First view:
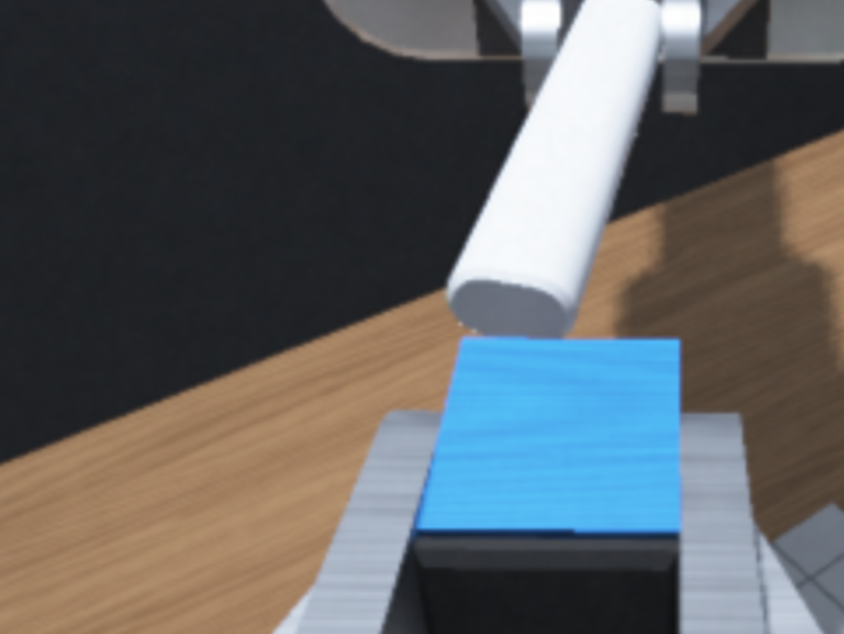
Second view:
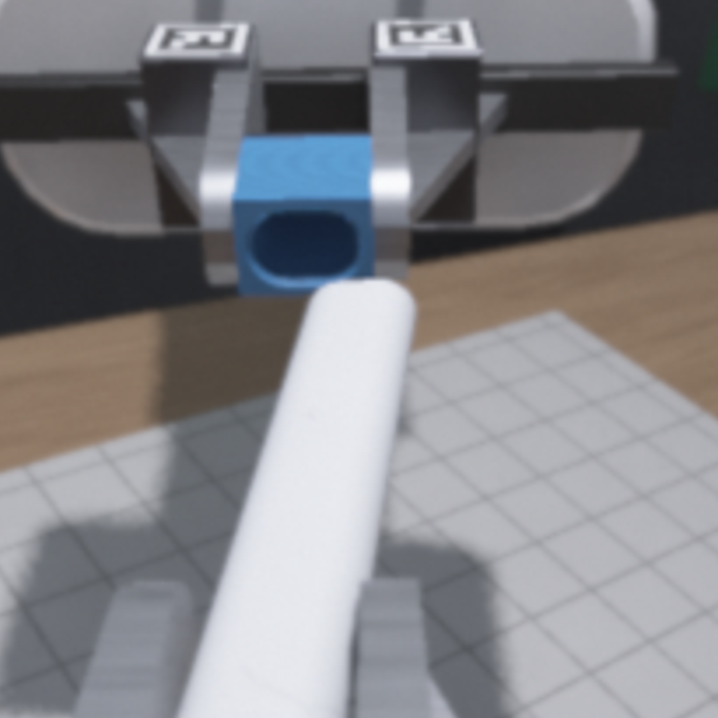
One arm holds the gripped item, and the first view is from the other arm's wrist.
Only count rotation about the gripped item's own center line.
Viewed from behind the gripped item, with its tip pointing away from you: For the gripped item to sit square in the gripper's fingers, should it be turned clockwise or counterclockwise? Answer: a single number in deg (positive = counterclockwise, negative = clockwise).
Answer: -6.5
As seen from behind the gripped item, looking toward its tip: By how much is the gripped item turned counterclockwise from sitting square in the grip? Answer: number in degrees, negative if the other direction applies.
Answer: +6.5
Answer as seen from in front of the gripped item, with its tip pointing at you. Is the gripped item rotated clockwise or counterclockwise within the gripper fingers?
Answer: Clockwise
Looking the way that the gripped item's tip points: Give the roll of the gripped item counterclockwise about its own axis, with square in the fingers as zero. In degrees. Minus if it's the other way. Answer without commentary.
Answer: +6.5
